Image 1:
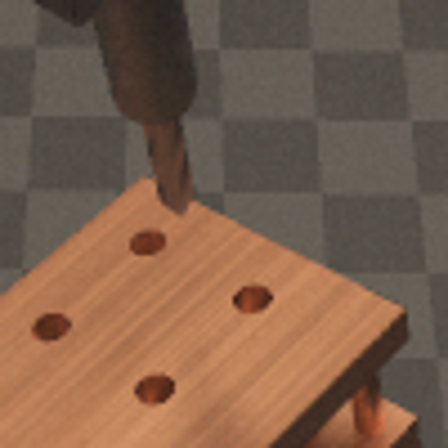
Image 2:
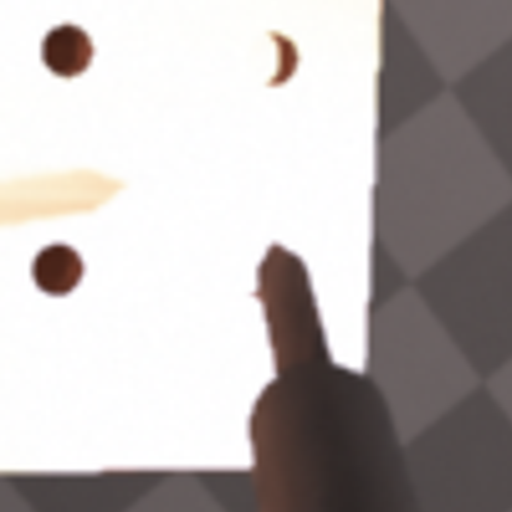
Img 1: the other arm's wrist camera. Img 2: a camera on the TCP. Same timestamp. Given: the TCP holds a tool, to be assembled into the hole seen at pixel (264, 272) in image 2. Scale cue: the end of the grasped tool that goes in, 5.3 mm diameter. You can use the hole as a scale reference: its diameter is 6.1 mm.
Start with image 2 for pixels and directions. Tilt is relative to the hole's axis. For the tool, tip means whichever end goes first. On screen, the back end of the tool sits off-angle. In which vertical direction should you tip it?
Up

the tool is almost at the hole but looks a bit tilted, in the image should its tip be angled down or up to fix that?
its tip should be angled down.

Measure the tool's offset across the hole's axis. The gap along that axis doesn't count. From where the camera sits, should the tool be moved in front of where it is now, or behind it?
behind

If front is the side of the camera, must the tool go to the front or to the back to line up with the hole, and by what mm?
To the back, 7.6 mm.

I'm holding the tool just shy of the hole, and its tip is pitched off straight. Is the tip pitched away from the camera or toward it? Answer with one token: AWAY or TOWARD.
AWAY

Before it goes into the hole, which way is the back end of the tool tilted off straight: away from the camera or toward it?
The back end is tilted 9.0° toward the camera.

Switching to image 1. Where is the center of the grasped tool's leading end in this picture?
[181, 215]

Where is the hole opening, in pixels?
[252, 299]

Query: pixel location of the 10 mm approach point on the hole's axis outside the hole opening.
[244, 253]

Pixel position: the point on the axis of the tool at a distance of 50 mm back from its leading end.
[144, 40]

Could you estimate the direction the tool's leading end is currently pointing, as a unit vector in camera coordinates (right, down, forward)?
[0.09, 0.45, 0.89]

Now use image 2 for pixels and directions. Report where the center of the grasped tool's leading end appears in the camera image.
[274, 242]

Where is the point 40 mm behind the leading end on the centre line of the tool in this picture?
[320, 435]

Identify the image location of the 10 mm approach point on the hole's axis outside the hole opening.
[297, 283]

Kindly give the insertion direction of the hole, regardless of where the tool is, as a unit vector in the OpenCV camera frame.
[-0.28, -0.02, 0.96]

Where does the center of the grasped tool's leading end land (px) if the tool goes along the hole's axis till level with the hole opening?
[208, 222]

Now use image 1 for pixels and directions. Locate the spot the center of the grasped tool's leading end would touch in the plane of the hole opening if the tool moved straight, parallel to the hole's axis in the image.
[200, 310]

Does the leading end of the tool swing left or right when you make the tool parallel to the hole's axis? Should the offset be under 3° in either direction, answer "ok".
ok
